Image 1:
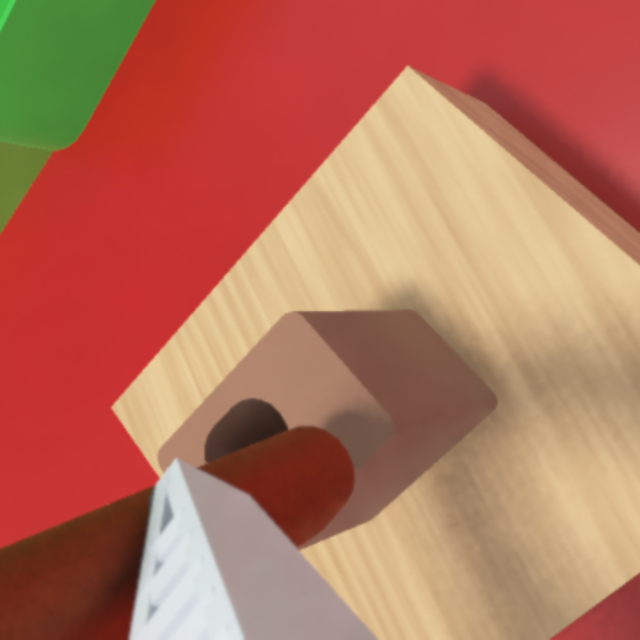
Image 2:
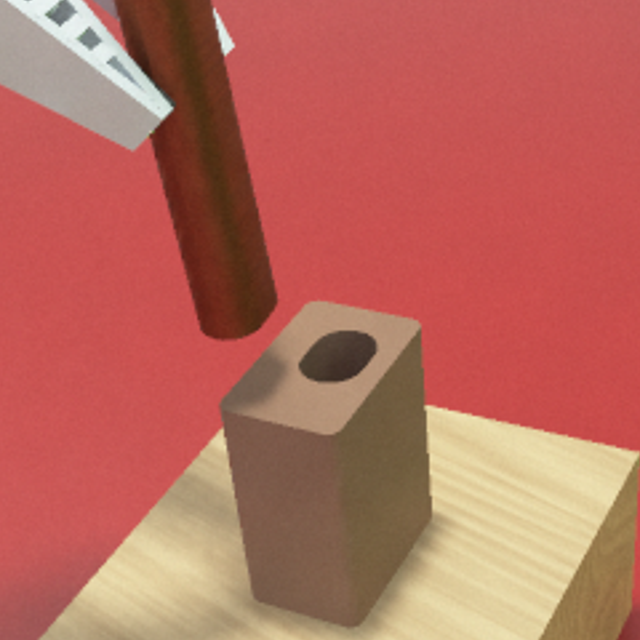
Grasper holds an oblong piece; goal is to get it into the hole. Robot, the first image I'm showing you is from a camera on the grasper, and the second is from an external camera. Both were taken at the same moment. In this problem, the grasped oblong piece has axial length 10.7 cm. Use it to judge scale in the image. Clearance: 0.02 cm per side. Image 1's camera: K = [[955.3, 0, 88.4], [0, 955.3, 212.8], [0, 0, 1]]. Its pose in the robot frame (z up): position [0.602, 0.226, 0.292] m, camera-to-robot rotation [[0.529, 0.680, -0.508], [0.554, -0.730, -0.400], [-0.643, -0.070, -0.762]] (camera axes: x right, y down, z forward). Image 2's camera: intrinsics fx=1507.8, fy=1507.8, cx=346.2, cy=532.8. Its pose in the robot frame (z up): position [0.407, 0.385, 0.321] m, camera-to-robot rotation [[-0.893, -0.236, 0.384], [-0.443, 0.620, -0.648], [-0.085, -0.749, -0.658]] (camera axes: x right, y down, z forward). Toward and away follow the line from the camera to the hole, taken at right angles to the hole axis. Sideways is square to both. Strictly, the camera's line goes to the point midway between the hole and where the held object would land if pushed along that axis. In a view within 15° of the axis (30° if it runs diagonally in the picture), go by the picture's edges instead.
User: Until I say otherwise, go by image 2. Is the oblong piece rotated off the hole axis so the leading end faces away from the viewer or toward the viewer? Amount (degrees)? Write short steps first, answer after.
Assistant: If it were straight, the oblong piece would be seen about 57° from end-on
It's seen about 61° from end-on
Its rear end leans 61 - 57 = 4° away from the viewer, so its leading end points toward the viewer
Answer: Toward, 4°
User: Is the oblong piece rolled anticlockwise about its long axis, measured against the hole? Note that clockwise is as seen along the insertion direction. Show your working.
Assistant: Across its leading end, its midline runs from [213, 315] to [267, 318]
Matched to the hole, that would run from [215, 314] to [265, 320]
So it's rolled about 6° anticlockwise
Answer: Yes
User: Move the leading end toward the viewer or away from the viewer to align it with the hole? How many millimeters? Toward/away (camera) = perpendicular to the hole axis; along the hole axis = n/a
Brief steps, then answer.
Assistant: Image 2: leading end at [240, 317], hole at [338, 356]
Image 1: leading end at [304, 481], hole at [245, 447]
Let g be the gap along the axis, d the offset away from image 2's camera, and s the offset to the right in image 2
s ≈ -21.1 mm
In image 2 it looks 11.0 mm out along the axis: 0.82 g + 0.56 d + 0.02 s = 11.0
In image 1 it looks 7.7 mm across the axis (down is positive): 0.86 d - 0.5 s = 7.7
Solving: g = 16.2 mm, d = -3.3 mm
Answer: Away, 3.3 mm
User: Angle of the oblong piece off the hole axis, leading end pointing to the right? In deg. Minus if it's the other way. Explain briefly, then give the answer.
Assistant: Leading end at [240, 317]
50 mm back along its center line: [189, 106]
If it were straight, that would be at [208, 108]
The difference has a component of 18.7 px to the left
At about 4.93 px/mm, that's 18.7 / 4.93 = 3.8 mm
Its rear end leans asin(3.8 / 50) = 4° that way, so its leading end points to the right
Answer: 4
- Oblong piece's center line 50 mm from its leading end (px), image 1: [149, 563]
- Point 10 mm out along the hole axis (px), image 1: [219, 453]
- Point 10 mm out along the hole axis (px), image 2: [334, 320]
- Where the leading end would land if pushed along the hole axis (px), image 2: [249, 376]
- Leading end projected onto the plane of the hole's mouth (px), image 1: [344, 468]
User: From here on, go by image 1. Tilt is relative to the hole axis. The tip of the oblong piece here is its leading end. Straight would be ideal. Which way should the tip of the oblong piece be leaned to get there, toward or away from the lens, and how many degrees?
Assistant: Toward the lens, 2°
